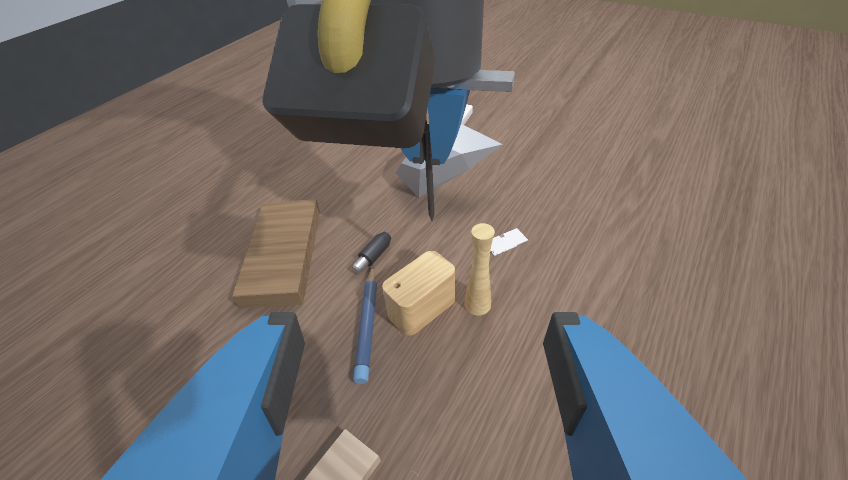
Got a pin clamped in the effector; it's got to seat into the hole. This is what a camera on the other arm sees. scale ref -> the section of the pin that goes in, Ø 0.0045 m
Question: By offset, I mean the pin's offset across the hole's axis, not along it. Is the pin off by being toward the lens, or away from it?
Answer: Away from the lens, 30 mm.
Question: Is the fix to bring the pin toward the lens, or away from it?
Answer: Toward the lens, 30 mm.
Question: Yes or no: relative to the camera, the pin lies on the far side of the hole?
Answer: Yes
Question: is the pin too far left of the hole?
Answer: no
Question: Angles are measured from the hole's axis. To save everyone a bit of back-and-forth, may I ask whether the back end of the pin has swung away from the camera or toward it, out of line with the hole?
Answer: Away
